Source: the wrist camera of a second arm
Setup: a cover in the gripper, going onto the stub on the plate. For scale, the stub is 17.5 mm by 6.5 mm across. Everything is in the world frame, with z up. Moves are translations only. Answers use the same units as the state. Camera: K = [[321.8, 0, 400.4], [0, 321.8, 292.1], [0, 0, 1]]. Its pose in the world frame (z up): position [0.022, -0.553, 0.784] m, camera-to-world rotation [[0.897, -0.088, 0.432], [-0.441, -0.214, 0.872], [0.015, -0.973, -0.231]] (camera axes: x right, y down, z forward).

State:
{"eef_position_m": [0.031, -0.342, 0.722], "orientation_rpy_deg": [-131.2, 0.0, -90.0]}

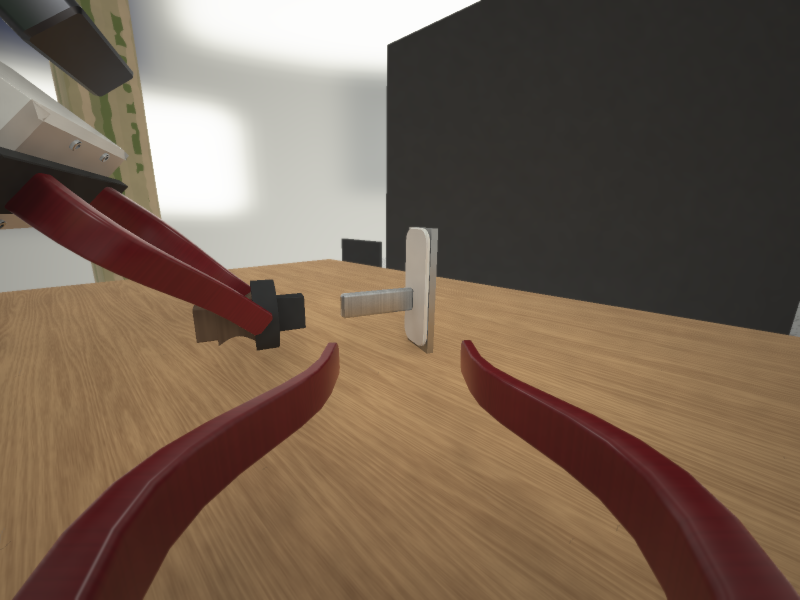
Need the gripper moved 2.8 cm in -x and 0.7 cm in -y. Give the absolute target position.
[0.003, -0.349, 0.722]
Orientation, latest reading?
[-131.2, 0.0, -90.0]
